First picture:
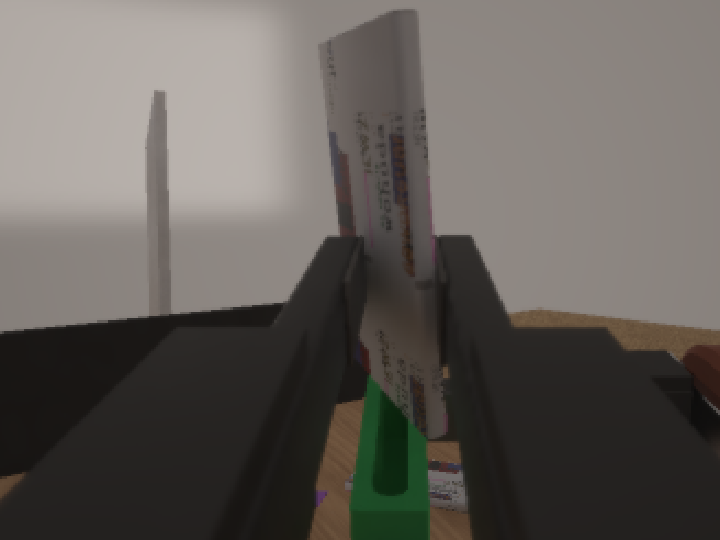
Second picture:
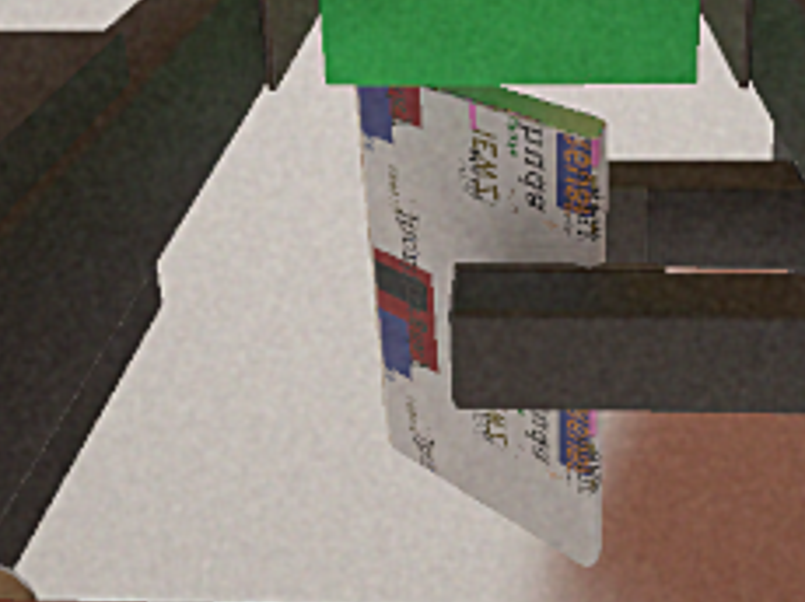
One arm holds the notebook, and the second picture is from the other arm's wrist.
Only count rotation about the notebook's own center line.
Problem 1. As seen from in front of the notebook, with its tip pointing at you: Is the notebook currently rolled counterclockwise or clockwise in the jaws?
clockwise
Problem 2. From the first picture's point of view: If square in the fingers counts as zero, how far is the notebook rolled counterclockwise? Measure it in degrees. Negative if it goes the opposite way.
28
